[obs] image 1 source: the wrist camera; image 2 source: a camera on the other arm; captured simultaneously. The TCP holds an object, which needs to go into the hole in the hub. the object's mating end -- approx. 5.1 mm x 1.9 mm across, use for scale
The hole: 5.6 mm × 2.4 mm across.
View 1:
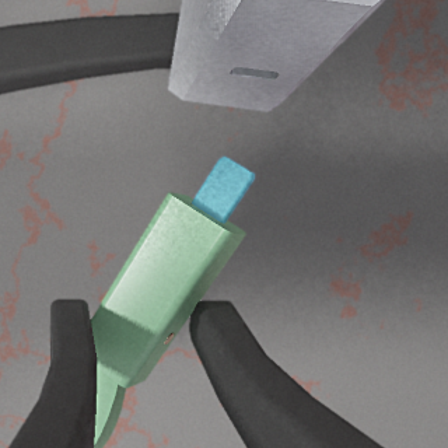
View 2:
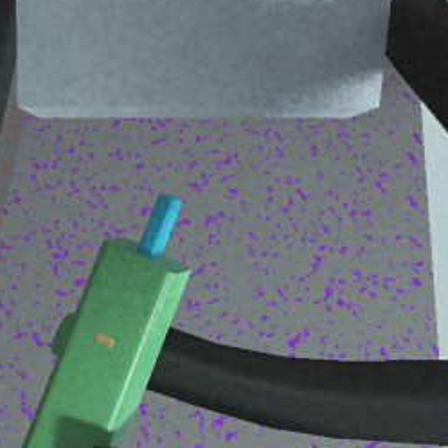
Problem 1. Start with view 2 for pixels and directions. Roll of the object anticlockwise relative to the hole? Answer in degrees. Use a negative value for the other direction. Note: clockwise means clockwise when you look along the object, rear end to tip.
26
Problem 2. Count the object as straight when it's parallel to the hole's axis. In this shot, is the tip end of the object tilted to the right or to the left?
It's tilted to the right.
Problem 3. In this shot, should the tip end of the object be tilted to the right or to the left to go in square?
It should be tilted to the left.
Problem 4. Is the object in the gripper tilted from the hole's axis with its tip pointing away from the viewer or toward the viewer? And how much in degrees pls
24° away
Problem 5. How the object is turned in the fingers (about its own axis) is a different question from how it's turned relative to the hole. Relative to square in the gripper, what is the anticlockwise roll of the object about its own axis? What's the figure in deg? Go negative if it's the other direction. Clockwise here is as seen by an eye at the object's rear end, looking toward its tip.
35
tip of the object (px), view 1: (239, 165)
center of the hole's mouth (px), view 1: (254, 73)
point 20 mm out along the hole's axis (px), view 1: (228, 228)
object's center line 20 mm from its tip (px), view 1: (154, 296)
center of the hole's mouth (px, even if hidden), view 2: (152, 92)
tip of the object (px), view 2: (171, 196)
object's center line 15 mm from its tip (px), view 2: (121, 323)
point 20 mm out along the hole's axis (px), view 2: (147, 253)
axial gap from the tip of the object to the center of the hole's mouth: 12.4 mm
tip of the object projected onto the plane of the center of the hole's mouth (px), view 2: (175, 94)
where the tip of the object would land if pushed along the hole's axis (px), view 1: (256, 65)
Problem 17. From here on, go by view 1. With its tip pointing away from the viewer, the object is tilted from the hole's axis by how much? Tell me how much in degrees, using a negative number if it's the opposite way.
-19
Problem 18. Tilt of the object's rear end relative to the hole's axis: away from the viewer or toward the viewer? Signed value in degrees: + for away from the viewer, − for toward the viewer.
19
